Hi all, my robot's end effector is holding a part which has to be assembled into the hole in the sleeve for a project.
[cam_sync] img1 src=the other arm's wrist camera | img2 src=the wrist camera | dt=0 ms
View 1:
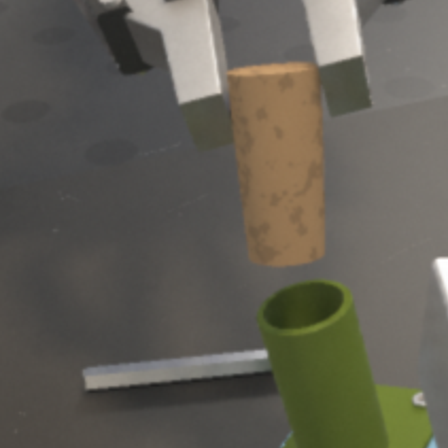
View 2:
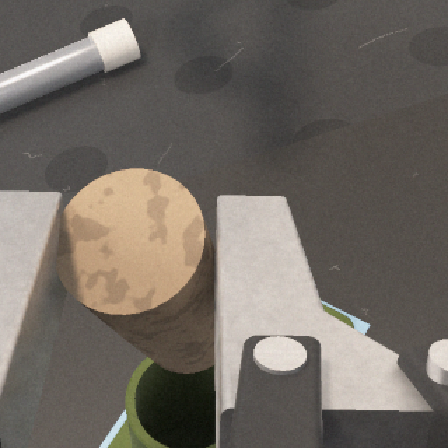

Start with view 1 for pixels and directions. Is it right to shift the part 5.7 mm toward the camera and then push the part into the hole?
Not yet. That move goes the wrong way. Swing the part's back end 11° left and 11° toward the camera, pivoting on its tip. Shift the part 5.7 mm away from the camera. Then slide it straight in.
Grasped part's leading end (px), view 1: (287, 254)
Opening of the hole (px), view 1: (303, 305)
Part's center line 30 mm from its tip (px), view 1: (276, 109)
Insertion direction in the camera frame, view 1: [0.27, 0.83, 0.48]
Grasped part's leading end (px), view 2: (188, 324)
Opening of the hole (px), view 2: (188, 398)
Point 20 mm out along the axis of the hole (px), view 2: (187, 346)
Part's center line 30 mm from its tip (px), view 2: (143, 261)
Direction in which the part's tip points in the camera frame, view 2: [0.16, 0.38, 0.91]
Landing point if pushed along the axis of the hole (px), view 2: (188, 367)
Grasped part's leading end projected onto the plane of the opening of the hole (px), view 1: (305, 318)
